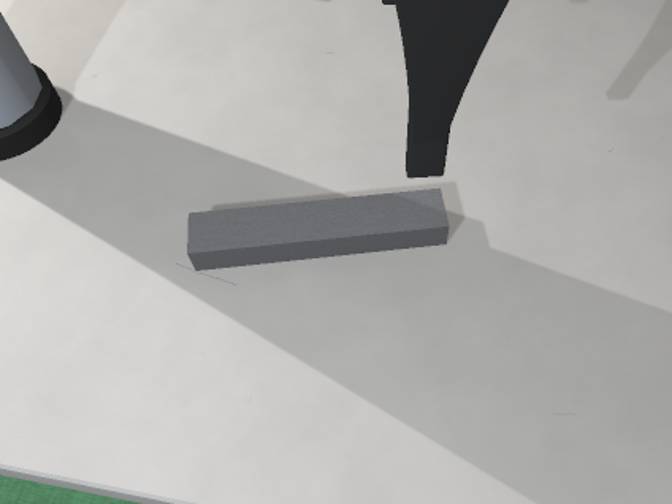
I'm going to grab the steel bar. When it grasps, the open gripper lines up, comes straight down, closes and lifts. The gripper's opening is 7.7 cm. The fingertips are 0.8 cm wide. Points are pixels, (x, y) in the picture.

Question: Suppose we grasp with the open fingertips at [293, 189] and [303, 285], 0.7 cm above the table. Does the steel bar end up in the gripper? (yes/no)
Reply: yes
